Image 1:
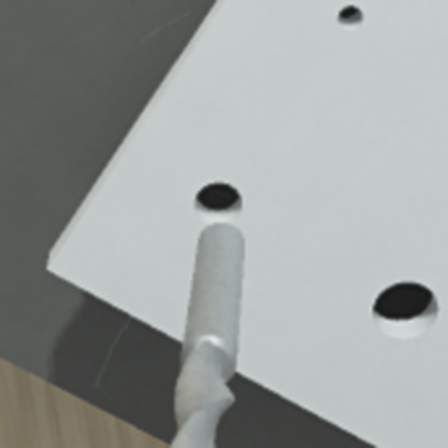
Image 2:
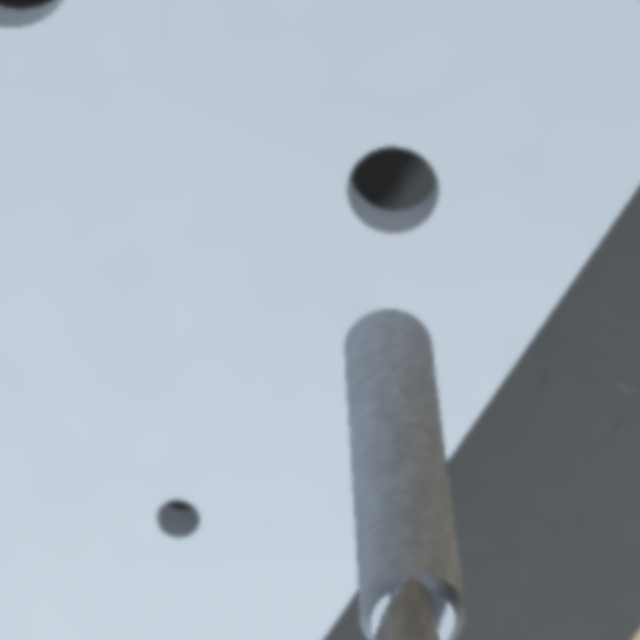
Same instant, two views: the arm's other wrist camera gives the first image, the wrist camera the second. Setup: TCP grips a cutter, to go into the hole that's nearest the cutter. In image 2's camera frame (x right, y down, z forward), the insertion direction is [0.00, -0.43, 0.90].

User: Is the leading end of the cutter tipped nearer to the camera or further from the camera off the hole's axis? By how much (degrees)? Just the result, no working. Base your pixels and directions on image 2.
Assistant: 5° nearer

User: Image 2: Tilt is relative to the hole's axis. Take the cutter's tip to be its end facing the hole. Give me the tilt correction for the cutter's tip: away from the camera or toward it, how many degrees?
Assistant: Away from the camera, 5°

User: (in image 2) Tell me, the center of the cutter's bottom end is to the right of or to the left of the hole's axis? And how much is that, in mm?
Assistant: 0.3 mm right

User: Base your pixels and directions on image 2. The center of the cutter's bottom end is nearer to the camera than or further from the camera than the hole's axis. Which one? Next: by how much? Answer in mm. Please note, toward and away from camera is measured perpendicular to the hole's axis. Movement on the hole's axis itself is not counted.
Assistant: 3.7 mm further

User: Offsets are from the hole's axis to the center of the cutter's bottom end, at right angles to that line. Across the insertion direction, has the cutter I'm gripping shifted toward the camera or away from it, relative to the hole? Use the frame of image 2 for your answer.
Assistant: It has shifted away from the camera.
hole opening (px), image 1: (218, 204)
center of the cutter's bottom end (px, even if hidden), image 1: (221, 242)
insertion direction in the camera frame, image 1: [0.00, -0.43, 0.90]
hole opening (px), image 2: (392, 190)
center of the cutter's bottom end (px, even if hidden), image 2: (387, 343)
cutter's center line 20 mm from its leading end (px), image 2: (403, 518)
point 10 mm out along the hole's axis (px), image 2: (389, 244)
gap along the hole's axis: 17.2 mm
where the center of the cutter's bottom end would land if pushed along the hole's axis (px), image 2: (393, 242)
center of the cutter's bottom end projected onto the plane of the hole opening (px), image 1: (218, 177)

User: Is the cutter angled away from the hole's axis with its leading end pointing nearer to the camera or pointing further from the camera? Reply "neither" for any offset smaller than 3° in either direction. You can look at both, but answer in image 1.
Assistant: further

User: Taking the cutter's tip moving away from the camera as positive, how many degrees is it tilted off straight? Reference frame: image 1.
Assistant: 5°
